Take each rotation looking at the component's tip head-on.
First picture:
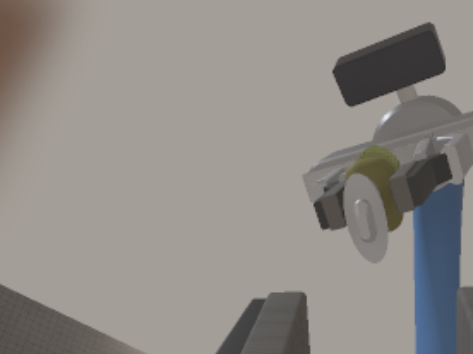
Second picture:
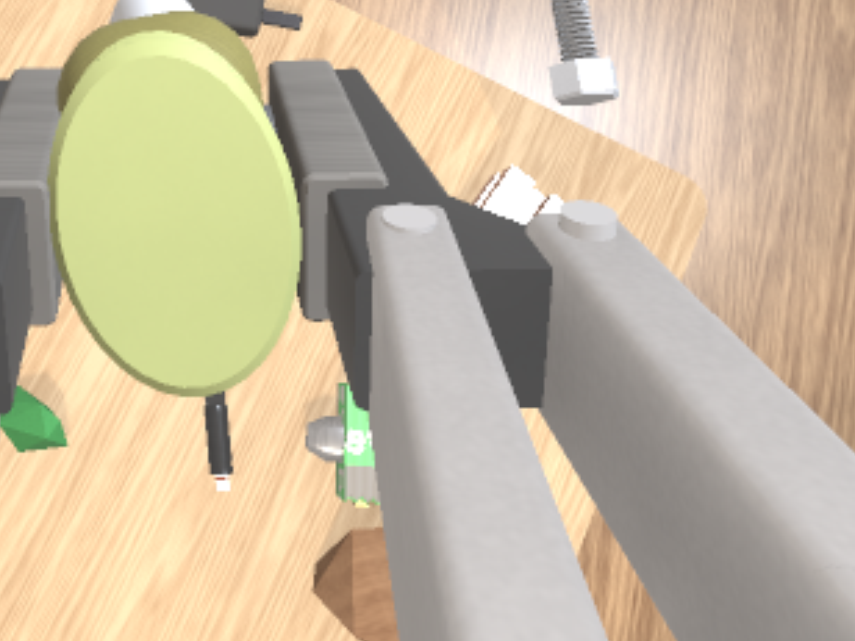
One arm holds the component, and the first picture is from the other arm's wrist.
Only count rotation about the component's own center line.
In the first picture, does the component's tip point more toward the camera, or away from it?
Toward
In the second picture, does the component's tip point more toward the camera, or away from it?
Away
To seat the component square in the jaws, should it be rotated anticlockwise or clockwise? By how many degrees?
8.1 degrees anticlockwise
